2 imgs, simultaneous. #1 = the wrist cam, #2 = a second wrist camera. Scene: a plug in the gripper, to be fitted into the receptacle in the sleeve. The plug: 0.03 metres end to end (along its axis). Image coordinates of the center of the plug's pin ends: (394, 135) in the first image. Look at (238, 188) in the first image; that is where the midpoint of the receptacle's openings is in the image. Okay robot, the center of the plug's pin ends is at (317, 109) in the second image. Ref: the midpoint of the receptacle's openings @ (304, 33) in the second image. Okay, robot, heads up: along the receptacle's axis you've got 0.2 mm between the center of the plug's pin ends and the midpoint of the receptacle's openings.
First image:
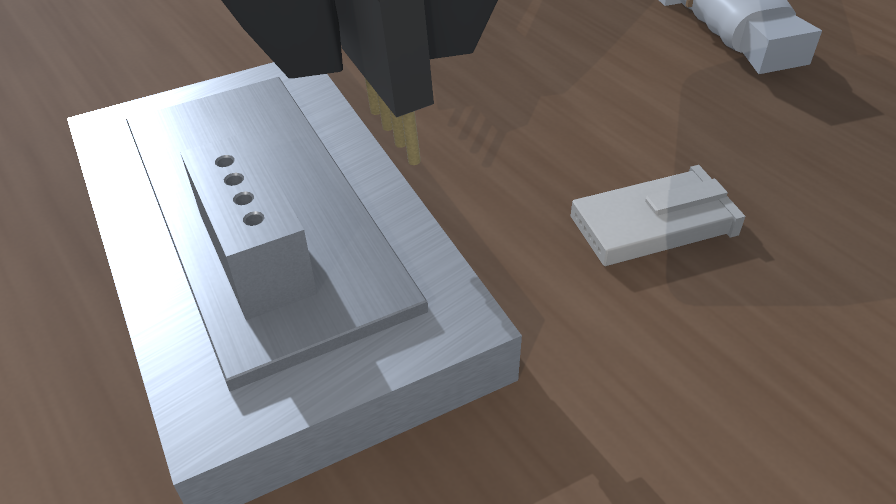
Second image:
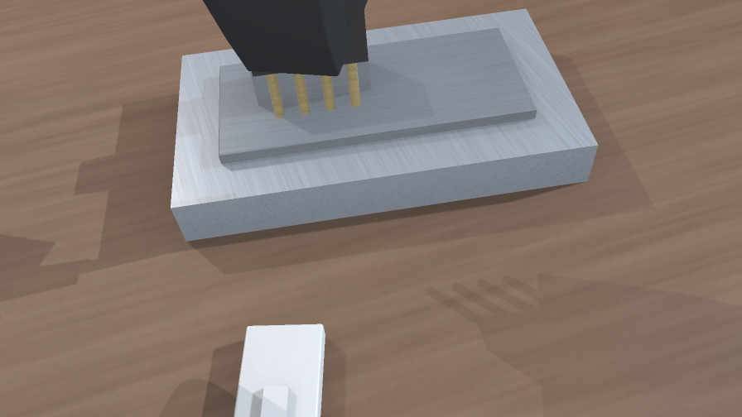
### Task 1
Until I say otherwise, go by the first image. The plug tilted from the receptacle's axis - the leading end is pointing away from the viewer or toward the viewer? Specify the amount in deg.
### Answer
away, 1 deg
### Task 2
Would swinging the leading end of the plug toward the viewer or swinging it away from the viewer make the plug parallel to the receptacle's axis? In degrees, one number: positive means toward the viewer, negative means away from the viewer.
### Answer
1
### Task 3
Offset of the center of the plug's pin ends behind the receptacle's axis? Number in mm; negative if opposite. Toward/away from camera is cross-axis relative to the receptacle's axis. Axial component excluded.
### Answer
7.4
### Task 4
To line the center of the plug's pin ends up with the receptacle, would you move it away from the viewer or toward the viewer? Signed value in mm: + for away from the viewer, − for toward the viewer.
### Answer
-7.4
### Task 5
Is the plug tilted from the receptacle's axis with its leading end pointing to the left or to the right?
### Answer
right
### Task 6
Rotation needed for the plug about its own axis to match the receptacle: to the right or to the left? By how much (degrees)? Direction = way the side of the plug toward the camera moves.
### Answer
0 deg
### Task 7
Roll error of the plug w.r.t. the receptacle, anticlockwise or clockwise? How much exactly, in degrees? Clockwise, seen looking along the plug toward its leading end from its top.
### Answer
0 deg
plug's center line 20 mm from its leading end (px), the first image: (378, 26)
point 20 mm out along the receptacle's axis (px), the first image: (208, 76)
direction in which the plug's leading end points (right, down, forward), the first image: [0.07, 0.69, 0.72]
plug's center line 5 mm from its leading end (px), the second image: (314, 88)
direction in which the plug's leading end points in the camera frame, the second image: [0.07, 0.69, 0.72]
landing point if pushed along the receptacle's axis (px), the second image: (317, 110)
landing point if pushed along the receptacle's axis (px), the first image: (394, 136)
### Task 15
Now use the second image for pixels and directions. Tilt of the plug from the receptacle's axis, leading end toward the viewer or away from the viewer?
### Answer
toward
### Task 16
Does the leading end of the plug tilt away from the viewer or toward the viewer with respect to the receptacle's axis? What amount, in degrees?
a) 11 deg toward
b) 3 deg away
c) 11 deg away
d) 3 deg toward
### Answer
d
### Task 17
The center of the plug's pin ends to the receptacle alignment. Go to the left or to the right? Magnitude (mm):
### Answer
left, 0.1 mm
